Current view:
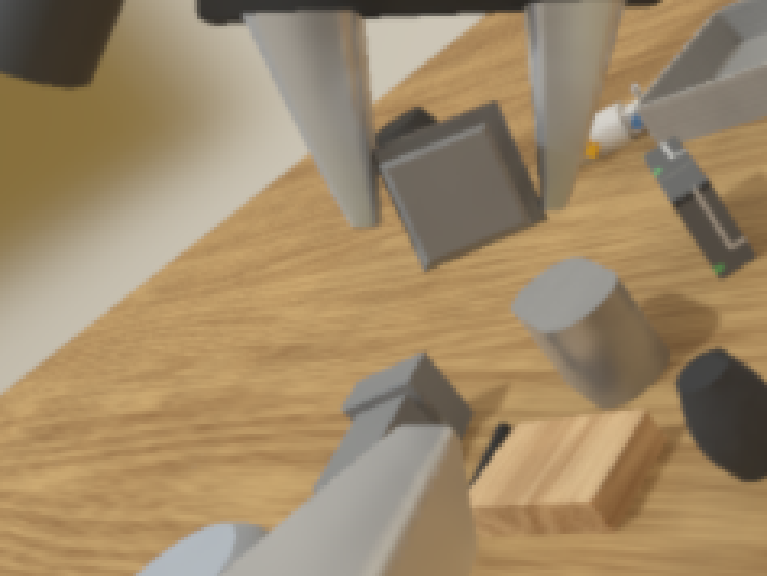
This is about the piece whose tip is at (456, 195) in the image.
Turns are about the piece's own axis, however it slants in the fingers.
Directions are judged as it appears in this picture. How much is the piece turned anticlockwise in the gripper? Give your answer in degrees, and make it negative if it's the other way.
18.3
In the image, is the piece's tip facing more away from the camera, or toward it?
toward
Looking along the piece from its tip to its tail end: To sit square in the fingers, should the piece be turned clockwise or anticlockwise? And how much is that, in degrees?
clockwise, 18.3°
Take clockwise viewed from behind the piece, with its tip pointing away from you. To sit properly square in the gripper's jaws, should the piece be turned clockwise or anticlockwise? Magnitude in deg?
anticlockwise, 18.3°
